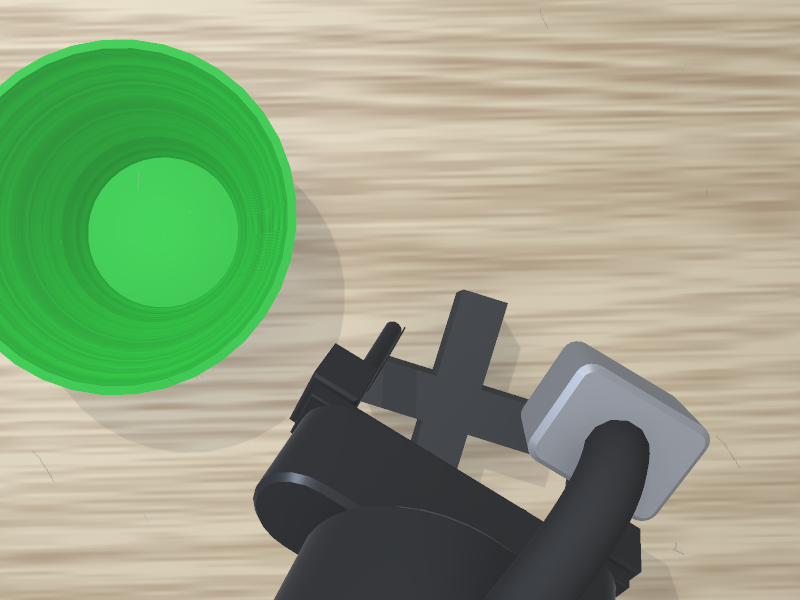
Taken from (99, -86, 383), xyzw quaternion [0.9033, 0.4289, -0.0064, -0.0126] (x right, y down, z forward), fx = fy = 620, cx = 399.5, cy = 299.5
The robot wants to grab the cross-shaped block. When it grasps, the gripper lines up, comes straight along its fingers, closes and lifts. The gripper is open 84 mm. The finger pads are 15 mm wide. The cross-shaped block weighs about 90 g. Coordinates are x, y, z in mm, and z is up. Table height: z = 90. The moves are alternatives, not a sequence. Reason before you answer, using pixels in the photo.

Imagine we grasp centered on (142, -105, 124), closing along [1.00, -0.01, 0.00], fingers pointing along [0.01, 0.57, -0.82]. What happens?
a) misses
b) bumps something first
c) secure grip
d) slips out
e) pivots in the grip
Open fingertips: (367, 347) and (493, 506)
Their height above the table: 34 mm
Way in: clear.
The fingers overlap it by 4 mm from their tips.
They meet a corner or a slope.
That's too steep for friction to hold.
Answer: d

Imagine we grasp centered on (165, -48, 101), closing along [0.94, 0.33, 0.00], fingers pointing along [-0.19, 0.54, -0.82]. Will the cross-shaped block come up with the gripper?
Open fingertips: (477, 328) and (636, 425)
Their height above the table: 11 mm
Way in: a finger hits the cross-shaped block at (454, 378).
Answer: No

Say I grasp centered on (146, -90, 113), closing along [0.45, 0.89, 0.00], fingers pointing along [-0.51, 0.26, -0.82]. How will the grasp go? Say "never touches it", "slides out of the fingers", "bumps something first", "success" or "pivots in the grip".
Open fingertips: (367, 427) and (556, 385)
Their height above the table: 23 mm
Way in: clear.
The fingers overlap it by 19 mm from their tips.
Width at the pads: 60 mm
Once gripped, the pads press on it about 20° from head-on.
Weight: about 90 g
Center of mass: (449, 400)
The pads can hold that.
Answer: success
